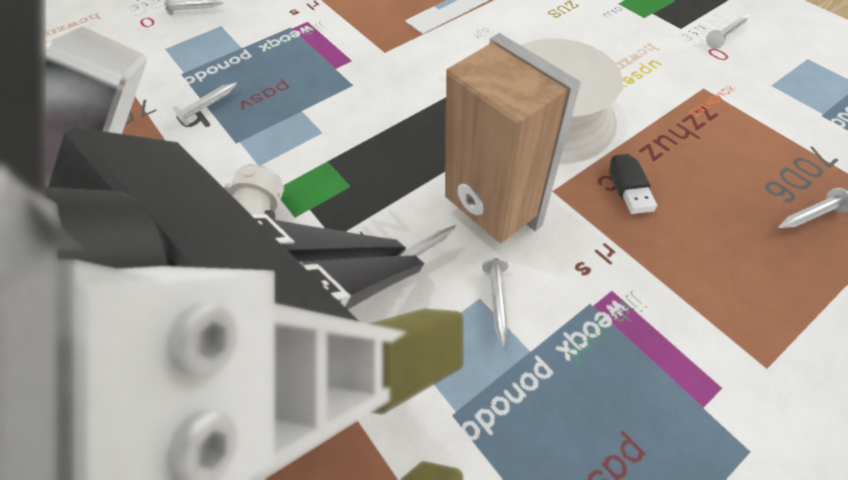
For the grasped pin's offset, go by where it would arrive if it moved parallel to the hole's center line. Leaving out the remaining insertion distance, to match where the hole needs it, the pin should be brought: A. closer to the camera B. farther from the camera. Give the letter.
A
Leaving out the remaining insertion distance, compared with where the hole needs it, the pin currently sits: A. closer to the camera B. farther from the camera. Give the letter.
B
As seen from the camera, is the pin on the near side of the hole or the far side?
far
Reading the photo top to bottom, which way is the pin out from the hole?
Toward the bottom
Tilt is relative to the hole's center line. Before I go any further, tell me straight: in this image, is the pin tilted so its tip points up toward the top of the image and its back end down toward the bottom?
No
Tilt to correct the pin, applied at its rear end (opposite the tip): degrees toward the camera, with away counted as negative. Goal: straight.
7°
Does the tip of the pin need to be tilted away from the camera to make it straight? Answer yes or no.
yes
